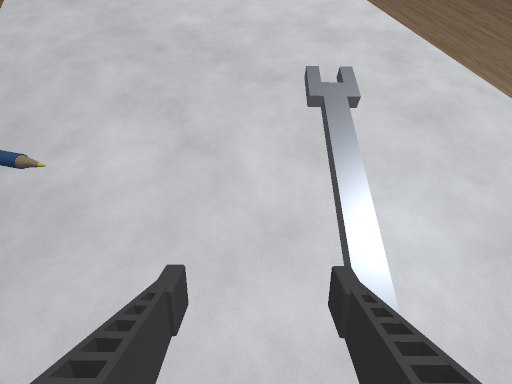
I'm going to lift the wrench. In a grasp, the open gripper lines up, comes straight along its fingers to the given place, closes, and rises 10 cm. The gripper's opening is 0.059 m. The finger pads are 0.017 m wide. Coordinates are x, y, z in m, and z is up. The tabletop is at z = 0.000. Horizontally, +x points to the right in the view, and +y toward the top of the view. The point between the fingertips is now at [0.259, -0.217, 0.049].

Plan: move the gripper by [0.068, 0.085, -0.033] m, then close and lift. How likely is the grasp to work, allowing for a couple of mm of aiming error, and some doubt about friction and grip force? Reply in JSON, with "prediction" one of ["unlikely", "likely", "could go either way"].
{"prediction": "could go either way"}

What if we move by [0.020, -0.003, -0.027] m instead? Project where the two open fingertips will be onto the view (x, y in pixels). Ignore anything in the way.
[238, 305] and [356, 306]

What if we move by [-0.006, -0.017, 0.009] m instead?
[157, 330] and [326, 332]

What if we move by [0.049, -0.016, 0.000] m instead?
[309, 328] and [465, 330]

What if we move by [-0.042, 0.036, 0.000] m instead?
[114, 209] and [232, 210]

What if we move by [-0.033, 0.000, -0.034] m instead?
[140, 300] and [251, 301]
